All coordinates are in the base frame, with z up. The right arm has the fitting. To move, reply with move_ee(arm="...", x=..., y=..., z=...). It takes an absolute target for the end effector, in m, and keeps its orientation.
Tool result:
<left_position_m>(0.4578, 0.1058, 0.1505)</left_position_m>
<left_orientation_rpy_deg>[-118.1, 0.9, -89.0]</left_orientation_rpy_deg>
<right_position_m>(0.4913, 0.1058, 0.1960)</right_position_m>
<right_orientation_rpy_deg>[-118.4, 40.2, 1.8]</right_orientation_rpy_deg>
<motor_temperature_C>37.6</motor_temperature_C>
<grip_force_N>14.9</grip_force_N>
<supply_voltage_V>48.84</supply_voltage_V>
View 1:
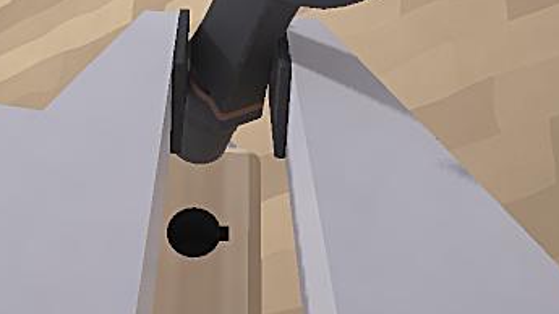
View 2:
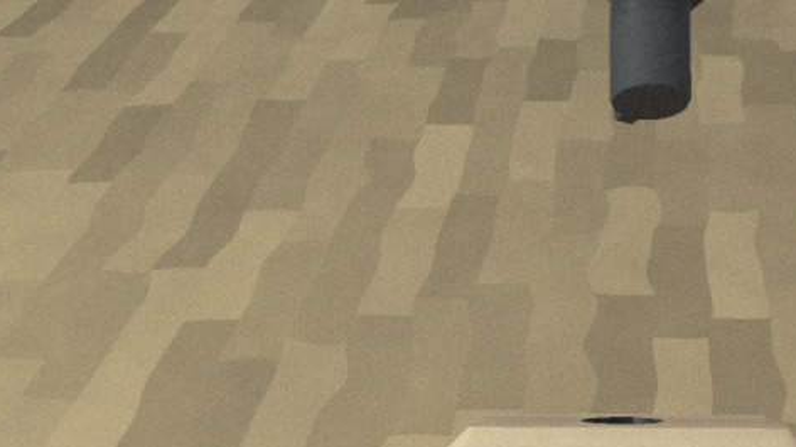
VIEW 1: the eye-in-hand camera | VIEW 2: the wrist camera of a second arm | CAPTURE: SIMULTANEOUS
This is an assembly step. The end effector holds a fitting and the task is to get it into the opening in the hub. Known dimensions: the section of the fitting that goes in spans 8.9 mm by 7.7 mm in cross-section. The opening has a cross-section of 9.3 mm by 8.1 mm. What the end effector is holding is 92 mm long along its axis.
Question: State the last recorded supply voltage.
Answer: 48.84 V
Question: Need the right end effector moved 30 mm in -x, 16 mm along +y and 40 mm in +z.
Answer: move_ee(arm="right", x=0.4613, y=0.1218, z=0.2360)
